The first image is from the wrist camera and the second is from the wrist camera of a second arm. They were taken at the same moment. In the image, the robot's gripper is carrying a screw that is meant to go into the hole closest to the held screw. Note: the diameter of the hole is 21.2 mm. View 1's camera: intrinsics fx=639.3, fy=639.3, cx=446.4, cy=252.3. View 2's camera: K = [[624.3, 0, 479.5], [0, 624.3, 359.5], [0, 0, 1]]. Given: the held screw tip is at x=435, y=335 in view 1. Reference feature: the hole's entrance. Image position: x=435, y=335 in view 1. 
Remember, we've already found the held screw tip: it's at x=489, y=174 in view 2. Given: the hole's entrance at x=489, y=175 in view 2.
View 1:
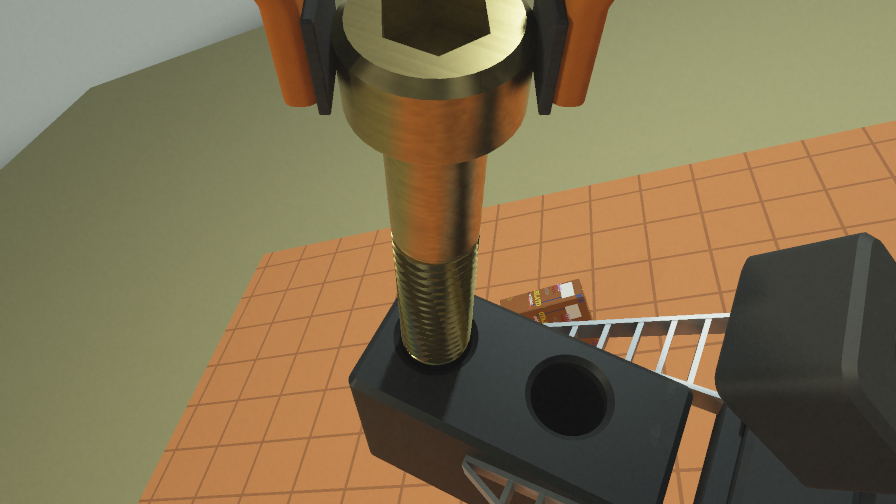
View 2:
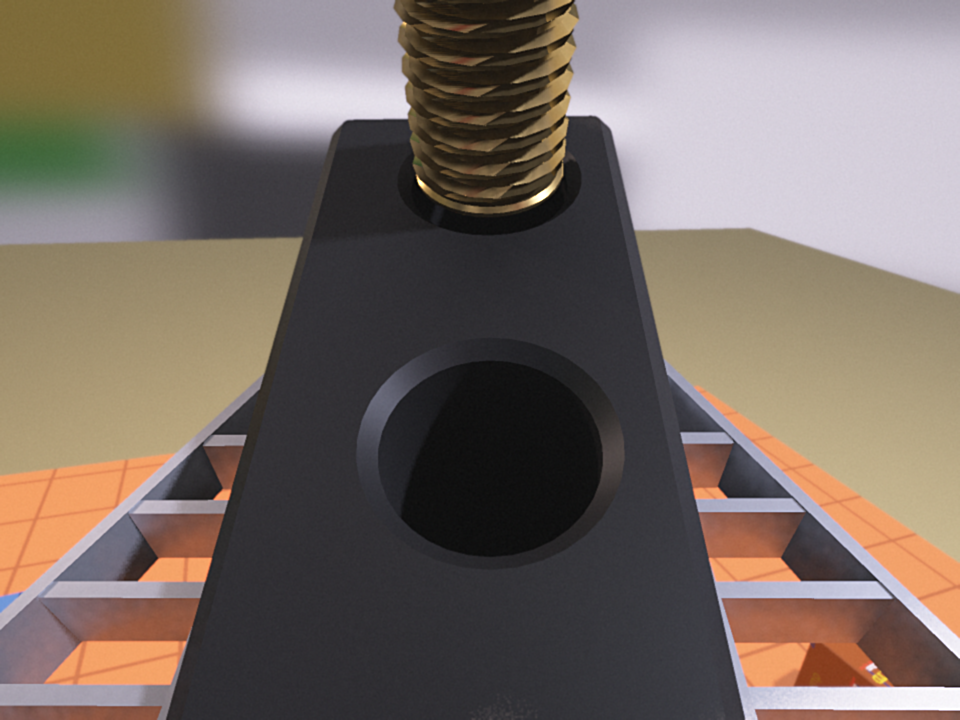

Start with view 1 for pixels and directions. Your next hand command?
It's lined up and straight, so push it straight in.
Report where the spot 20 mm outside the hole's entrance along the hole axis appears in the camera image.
x=435, y=302
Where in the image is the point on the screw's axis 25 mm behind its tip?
x=435, y=292
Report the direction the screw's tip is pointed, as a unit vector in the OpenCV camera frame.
[-0.01, 0.54, 0.84]
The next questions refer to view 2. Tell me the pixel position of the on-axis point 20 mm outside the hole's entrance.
x=487, y=17
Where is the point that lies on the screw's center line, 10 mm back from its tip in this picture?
x=488, y=103
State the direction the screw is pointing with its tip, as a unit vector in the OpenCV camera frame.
[0.02, 0.63, 0.78]
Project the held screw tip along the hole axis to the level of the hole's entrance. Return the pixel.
x=489, y=175
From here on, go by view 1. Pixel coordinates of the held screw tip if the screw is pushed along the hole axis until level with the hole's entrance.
x=435, y=335
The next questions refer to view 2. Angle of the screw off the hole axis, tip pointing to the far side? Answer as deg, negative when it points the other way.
0
